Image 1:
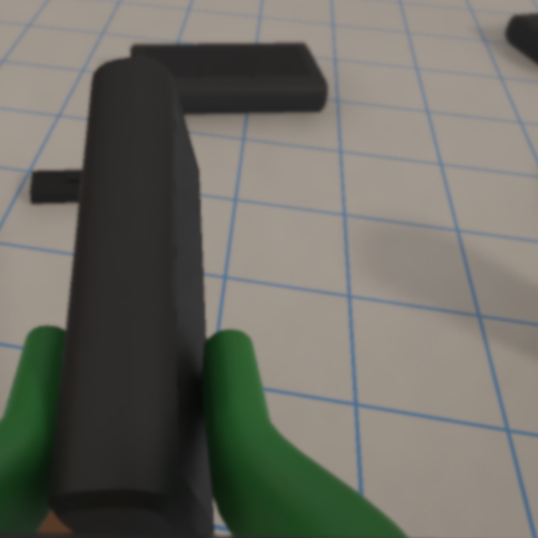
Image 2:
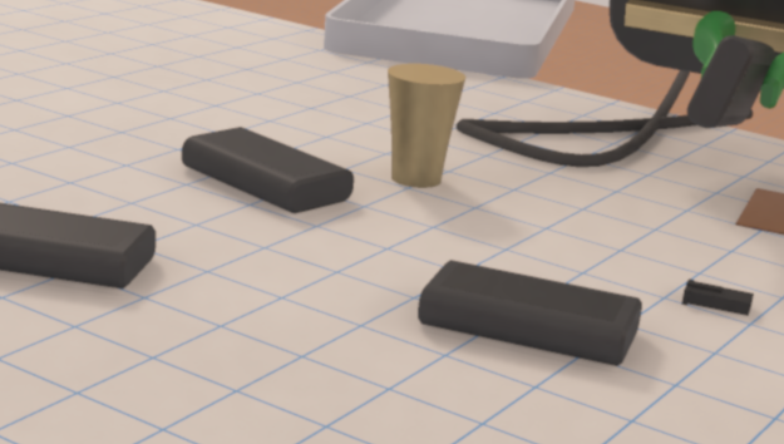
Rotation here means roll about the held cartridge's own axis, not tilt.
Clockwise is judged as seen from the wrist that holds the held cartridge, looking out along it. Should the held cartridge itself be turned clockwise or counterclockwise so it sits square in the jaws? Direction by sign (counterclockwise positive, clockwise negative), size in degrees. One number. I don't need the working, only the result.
-15

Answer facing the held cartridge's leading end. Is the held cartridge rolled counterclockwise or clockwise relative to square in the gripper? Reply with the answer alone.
Clockwise
